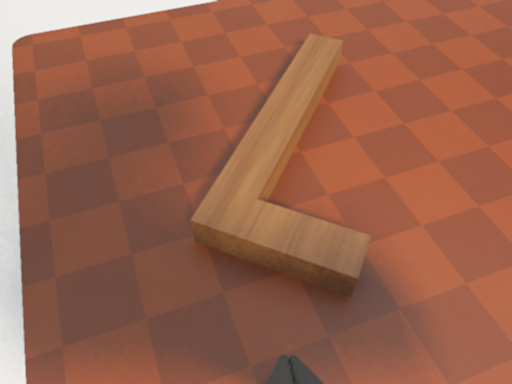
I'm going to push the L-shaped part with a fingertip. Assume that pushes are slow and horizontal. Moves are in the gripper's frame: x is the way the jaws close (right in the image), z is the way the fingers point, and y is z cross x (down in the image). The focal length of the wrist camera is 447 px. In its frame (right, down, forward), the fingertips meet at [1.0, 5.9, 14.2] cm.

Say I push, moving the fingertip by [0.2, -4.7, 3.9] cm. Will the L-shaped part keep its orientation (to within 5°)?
Yes
